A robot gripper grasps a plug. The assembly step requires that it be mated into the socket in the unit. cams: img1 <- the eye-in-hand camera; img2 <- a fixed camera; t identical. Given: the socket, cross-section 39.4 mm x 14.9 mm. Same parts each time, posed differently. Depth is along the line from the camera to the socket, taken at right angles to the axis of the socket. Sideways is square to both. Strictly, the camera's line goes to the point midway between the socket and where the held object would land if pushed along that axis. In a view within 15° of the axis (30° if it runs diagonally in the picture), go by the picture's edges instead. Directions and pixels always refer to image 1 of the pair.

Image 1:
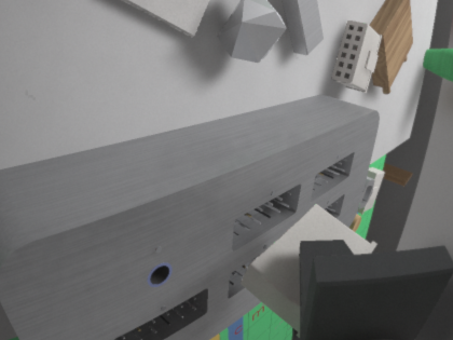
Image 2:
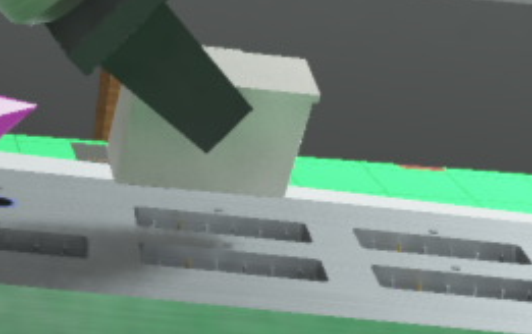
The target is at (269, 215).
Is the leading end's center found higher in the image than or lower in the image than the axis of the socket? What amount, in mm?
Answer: 6.5 mm lower
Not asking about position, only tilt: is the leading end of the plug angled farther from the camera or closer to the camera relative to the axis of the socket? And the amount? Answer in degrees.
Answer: 15° closer
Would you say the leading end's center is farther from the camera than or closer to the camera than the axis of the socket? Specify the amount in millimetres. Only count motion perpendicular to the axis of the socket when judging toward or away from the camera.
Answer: 4.7 mm closer
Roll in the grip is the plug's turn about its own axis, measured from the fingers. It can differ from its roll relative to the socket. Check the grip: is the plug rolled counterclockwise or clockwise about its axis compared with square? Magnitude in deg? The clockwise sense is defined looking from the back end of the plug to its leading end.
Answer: 0°
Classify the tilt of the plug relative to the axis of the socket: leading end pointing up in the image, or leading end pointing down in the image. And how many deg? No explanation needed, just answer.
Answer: 10° up
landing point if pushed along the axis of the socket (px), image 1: (255, 227)
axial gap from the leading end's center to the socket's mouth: 11.7 mm

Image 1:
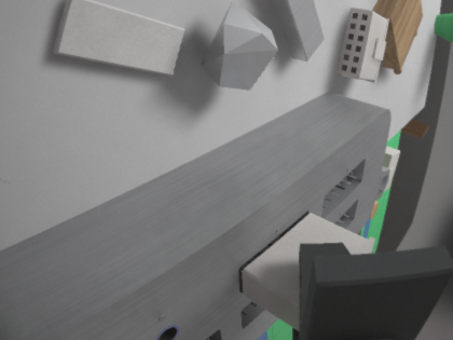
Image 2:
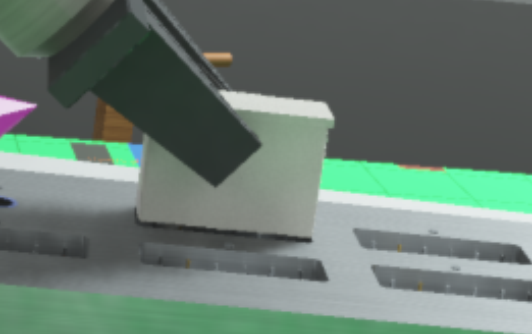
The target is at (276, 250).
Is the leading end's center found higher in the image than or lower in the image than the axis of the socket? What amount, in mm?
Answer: 0.0 mm
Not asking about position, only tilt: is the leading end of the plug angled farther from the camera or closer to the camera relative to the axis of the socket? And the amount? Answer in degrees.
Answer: 0°
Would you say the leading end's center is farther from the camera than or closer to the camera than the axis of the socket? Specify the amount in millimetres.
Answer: 0.0 mm
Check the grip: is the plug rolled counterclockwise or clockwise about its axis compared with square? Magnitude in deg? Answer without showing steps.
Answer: 0°
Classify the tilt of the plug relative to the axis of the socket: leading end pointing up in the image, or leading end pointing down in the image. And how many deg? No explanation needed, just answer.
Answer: 0°
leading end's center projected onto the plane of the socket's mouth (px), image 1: (276, 250)
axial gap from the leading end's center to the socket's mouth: 1.1 mm

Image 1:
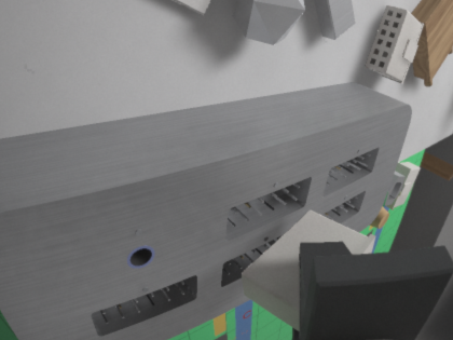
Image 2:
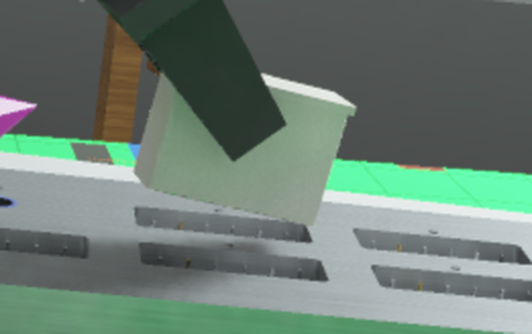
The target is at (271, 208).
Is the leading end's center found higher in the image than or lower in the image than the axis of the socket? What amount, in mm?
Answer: 10.3 mm lower
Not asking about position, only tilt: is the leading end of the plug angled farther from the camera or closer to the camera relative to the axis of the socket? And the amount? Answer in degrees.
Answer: 3° closer
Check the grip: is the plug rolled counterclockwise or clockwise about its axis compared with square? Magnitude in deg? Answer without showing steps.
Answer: 4° counterclockwise
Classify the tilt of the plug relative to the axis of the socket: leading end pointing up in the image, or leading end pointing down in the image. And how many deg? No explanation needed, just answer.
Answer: 10° down
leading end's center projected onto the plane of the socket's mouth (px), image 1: (262, 236)
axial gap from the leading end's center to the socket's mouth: 9.6 mm

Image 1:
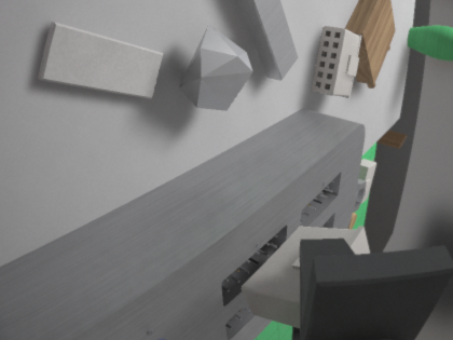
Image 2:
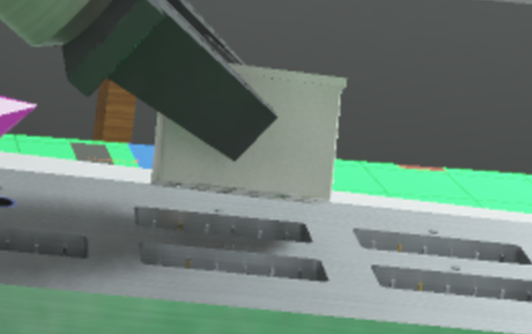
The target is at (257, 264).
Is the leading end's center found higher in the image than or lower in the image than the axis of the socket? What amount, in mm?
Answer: 2.4 mm higher
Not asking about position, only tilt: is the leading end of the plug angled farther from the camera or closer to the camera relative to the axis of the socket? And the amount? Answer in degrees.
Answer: 17° farther
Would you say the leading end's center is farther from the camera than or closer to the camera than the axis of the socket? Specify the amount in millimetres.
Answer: 1.6 mm farther
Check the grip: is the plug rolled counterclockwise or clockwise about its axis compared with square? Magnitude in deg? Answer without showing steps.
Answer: 0°
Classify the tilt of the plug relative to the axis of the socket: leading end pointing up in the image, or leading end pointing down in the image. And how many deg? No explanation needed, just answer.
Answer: 13° down
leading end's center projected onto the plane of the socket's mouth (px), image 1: (262, 260)
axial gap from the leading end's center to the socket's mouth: 7.6 mm
